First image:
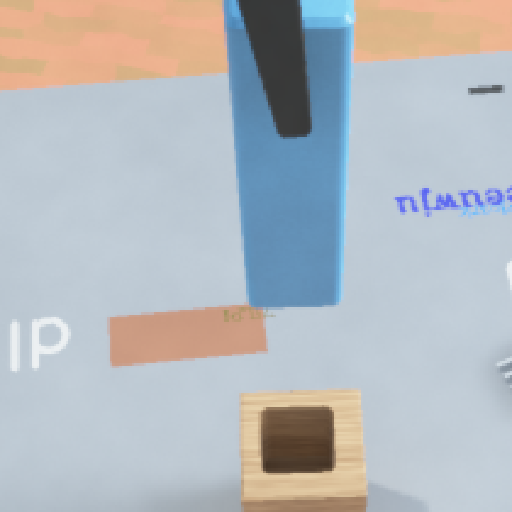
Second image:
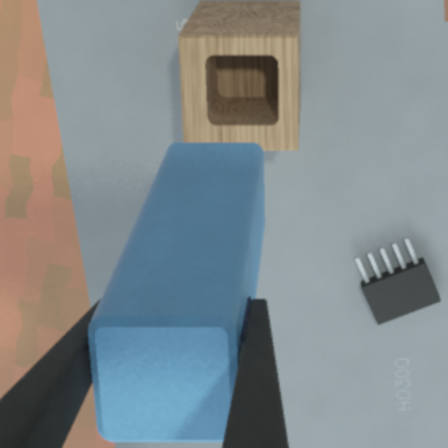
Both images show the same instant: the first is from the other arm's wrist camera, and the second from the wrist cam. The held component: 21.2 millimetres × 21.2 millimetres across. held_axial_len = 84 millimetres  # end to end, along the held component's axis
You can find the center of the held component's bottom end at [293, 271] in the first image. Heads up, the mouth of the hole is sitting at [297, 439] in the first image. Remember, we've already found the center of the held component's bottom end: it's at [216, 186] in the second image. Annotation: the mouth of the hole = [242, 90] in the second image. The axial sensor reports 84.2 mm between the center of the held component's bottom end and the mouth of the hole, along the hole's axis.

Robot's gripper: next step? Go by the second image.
It's lined up and straight, so slide it straight in.
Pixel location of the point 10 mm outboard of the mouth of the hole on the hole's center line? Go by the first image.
[297, 423]
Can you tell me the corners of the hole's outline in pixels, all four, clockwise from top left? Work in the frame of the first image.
[259, 407], [333, 404], [337, 471], [260, 474]
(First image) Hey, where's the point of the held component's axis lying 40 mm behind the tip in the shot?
[291, 153]
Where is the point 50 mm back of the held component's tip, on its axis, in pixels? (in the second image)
[191, 283]
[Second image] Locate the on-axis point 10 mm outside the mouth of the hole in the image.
[240, 99]
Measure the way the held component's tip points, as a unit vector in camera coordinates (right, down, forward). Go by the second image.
[0.00, -0.37, 0.93]
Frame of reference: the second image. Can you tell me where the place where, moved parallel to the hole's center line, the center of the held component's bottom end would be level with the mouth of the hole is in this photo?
[242, 90]
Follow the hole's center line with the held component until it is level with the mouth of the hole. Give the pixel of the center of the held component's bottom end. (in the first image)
[297, 439]
